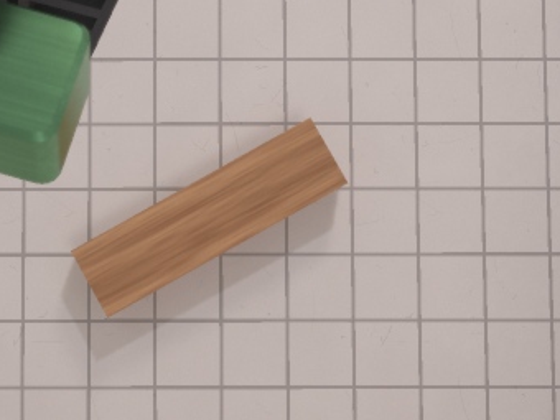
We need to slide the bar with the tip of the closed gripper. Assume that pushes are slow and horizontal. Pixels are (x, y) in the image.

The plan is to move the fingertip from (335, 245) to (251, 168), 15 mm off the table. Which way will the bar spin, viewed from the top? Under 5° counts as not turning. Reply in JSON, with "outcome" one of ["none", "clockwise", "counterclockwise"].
{"outcome": "counterclockwise"}
